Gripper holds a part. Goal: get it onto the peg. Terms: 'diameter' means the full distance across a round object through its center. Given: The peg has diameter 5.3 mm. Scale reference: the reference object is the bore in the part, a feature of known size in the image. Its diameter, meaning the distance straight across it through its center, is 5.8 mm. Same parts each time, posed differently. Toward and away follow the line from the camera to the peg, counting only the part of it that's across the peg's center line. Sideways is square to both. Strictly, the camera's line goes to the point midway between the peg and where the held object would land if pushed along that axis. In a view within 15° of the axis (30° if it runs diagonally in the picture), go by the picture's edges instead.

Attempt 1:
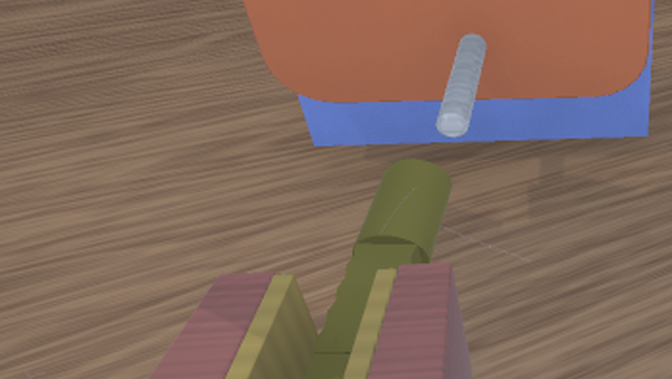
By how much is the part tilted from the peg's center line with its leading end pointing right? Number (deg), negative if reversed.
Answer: 2

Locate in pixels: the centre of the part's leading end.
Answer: x=418, y=180

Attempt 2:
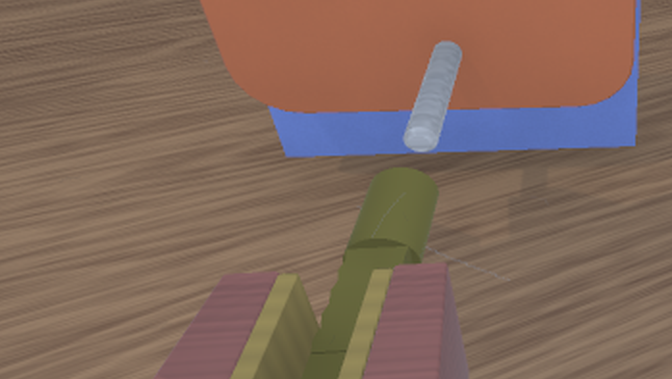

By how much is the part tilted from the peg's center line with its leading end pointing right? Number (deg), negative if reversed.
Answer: 0

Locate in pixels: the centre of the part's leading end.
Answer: x=405, y=190
